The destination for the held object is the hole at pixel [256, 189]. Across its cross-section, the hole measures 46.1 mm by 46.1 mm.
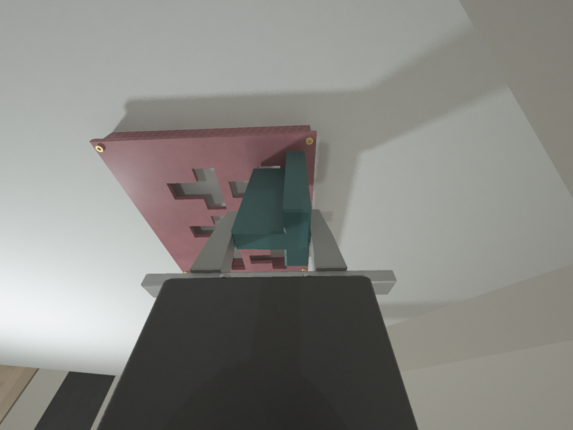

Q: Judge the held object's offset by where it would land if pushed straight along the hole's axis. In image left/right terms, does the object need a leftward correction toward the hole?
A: Yes
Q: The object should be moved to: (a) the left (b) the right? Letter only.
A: a
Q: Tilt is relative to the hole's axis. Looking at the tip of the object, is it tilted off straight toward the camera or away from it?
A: Away
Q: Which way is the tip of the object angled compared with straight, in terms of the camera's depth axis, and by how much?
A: Away from the camera, 7°
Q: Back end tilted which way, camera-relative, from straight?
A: Toward the camera.
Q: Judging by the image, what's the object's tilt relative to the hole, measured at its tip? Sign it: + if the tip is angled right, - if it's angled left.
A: 3°
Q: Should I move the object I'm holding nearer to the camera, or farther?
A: I should move it farther.
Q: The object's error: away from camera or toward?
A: Toward the camera.
